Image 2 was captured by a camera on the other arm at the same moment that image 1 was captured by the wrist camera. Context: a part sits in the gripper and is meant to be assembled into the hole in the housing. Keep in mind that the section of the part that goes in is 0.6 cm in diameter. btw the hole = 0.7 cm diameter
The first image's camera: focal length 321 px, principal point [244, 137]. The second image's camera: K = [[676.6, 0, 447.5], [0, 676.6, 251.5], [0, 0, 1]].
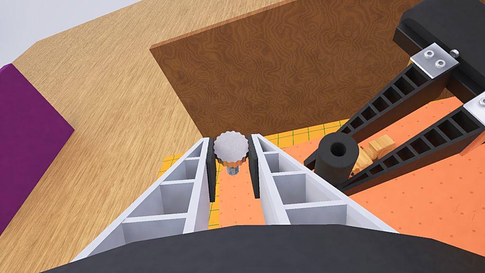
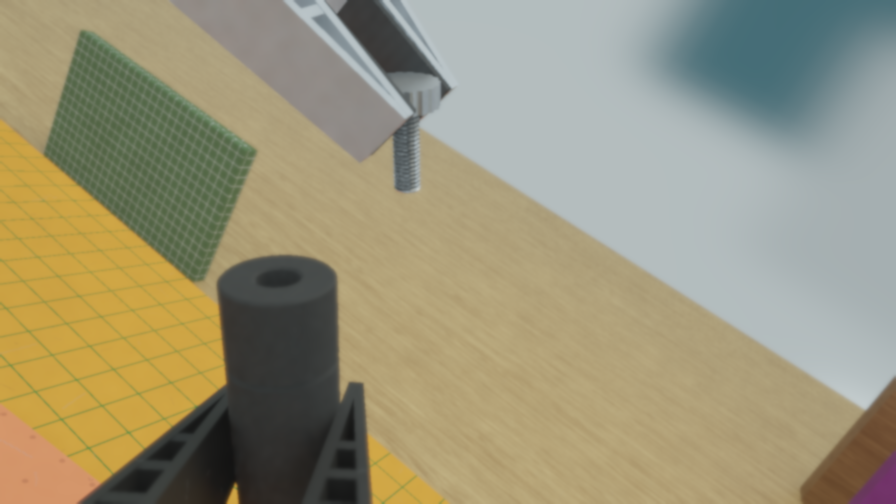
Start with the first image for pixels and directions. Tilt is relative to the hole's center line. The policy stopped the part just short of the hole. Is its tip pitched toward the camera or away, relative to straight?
Its tip is pitched toward the camera.
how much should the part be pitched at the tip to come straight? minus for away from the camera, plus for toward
-2°
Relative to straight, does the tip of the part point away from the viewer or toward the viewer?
toward
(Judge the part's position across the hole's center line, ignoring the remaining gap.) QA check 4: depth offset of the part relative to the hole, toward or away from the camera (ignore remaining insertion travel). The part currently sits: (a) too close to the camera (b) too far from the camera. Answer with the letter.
a
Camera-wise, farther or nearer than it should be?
Nearer
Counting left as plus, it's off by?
48.6 mm
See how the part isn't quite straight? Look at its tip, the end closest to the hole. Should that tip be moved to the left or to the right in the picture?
Right
